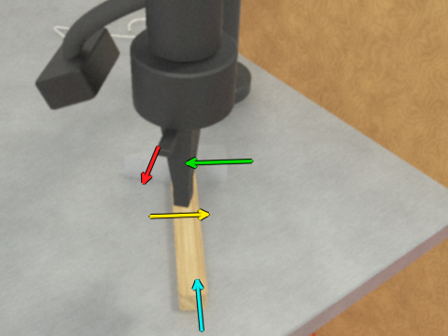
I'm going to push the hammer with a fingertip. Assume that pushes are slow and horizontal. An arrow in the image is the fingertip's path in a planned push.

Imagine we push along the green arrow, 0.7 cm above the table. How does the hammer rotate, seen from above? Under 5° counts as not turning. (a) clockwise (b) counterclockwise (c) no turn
b
